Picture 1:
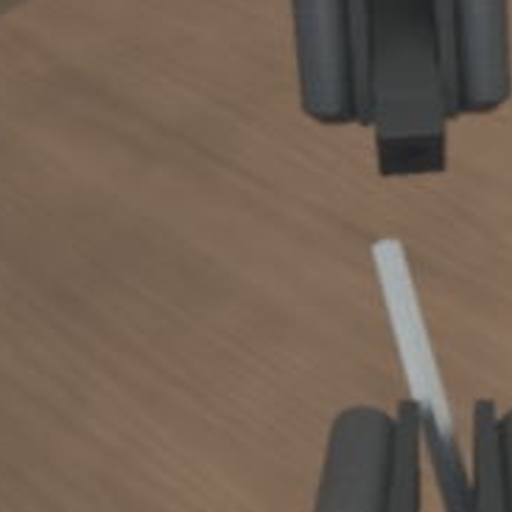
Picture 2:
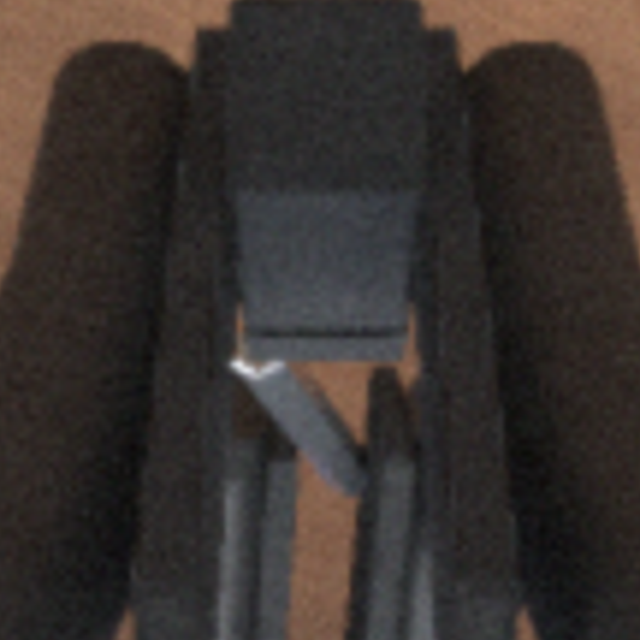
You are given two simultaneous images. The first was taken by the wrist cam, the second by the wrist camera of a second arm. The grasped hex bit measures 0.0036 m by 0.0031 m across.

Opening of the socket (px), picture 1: [412, 155]
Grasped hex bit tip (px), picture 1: [385, 246]
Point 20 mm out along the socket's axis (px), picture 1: [426, 307]
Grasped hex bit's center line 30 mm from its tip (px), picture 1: [457, 497]
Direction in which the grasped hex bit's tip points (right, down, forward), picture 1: [-0.27, -0.81, 0.52]
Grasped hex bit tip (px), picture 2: [258, 347]
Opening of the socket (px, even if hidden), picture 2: [325, 284]
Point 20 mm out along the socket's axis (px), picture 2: [325, 382]
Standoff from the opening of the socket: 12.0 mm
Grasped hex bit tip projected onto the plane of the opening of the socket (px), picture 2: [251, 285]
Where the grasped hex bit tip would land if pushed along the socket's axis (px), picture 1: [379, 157]
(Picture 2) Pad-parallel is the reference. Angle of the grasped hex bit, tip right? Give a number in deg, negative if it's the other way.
-15
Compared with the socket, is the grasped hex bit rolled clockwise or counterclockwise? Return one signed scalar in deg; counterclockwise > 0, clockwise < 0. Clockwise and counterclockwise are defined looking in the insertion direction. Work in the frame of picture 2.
0
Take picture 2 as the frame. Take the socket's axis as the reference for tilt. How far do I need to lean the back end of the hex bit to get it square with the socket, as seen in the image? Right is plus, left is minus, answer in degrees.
-10°
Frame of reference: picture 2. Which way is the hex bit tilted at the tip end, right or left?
Left
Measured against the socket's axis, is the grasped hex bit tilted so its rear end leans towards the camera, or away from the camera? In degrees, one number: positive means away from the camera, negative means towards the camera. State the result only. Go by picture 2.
-1
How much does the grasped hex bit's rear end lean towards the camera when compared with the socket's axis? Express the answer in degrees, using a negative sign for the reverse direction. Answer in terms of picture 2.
1
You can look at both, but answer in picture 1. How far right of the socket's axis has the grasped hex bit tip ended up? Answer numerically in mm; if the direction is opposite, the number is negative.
-3.9
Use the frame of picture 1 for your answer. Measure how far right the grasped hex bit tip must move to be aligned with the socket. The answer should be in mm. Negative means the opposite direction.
3.9
